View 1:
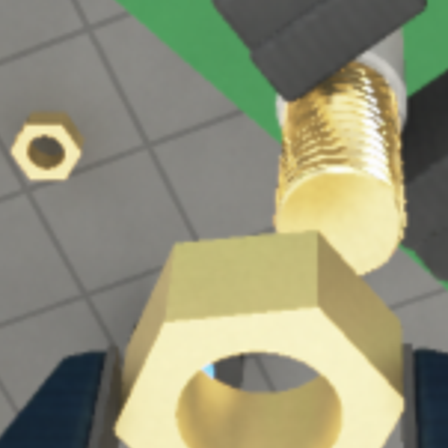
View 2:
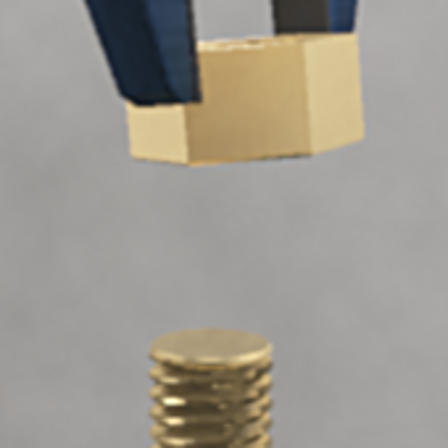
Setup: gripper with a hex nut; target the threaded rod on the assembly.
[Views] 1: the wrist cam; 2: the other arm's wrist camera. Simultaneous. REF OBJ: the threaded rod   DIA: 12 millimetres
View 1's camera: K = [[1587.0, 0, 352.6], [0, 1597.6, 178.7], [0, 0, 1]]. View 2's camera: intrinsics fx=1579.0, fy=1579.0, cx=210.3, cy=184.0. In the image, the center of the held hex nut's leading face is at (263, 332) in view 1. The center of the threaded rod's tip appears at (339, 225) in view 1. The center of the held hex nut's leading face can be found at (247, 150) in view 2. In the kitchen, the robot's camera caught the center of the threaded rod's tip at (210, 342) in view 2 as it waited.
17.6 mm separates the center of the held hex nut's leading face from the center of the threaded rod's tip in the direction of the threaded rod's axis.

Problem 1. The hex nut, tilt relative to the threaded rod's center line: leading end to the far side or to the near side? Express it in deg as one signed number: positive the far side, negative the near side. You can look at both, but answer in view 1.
-5
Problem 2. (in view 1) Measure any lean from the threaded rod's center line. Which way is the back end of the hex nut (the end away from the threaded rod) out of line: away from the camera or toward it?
Away from the camera
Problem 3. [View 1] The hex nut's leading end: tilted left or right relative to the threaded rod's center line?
left
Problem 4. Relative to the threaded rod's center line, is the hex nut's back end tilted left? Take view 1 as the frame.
no
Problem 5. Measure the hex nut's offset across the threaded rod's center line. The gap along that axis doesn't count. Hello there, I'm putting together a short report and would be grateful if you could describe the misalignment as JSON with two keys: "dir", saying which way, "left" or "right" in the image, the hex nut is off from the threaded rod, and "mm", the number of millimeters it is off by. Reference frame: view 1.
{"dir": "left", "mm": 6.0}
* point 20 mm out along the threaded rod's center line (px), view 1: (337, 349)
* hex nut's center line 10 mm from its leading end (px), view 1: (259, 415)
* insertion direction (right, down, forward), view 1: [0.00, -0.46, 0.89]
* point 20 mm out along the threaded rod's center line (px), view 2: (210, 131)
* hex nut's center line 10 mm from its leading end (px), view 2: (239, 45)
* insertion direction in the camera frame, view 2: [0.00, 0.99, 0.16]
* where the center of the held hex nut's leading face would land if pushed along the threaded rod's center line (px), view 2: (247, 330)
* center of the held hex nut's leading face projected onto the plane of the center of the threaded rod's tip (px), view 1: (273, 225)
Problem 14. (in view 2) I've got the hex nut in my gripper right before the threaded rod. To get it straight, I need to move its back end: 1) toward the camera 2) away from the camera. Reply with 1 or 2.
1
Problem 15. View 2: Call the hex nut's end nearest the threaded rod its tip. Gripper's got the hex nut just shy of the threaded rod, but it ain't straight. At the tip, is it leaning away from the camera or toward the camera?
Toward
